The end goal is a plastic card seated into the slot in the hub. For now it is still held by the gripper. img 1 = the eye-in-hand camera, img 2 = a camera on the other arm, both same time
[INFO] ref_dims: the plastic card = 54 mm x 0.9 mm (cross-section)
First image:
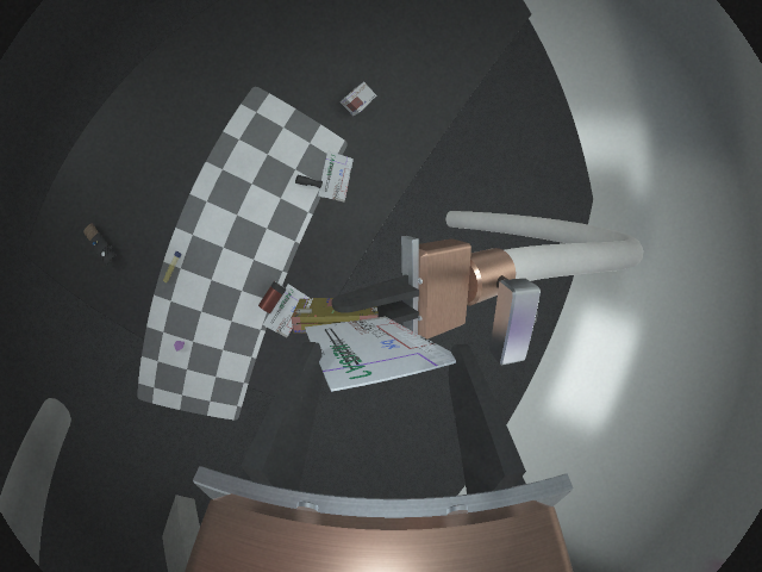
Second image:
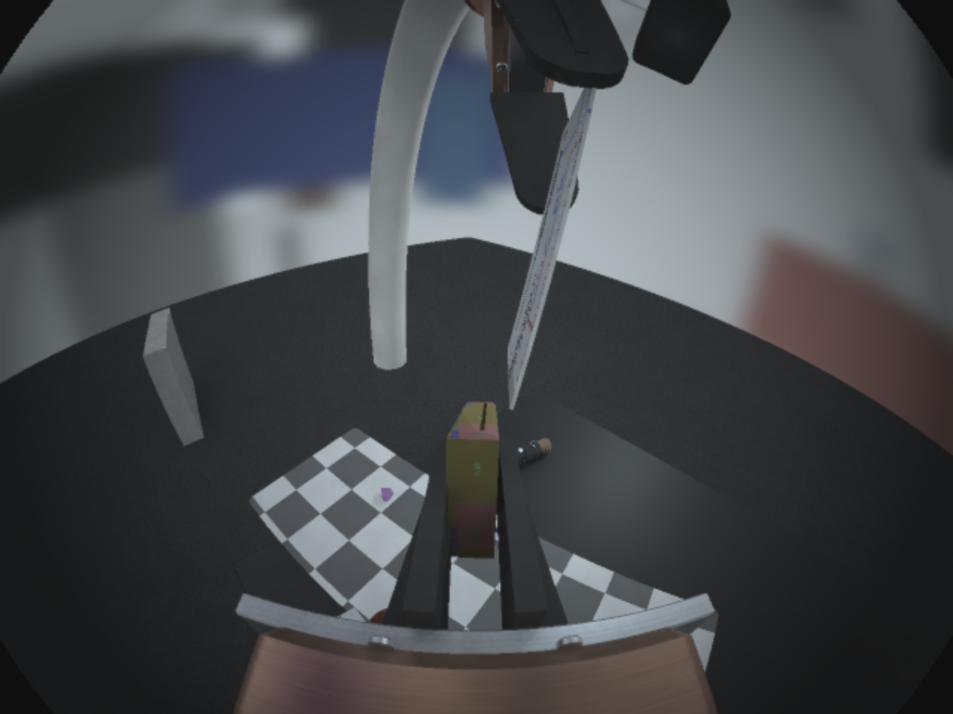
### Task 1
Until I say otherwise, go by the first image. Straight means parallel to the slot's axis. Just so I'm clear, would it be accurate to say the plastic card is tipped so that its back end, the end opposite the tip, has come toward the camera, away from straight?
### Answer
Yes
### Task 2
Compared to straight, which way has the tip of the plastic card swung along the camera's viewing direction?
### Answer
Away from the camera
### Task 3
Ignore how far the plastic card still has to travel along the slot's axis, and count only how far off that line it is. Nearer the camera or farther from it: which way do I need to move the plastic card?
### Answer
Farther from it.
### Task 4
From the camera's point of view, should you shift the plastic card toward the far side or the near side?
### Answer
The far side
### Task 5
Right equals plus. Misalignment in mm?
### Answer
8 mm
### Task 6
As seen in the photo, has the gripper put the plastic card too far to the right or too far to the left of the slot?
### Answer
It has put it too far to the right.
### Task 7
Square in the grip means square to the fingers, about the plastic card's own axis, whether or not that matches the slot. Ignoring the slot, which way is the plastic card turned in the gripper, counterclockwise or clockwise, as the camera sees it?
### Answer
It's turned counterclockwise in the gripper.
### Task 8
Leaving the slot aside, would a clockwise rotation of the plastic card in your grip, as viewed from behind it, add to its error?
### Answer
No
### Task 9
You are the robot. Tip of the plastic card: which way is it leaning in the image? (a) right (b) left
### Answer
b
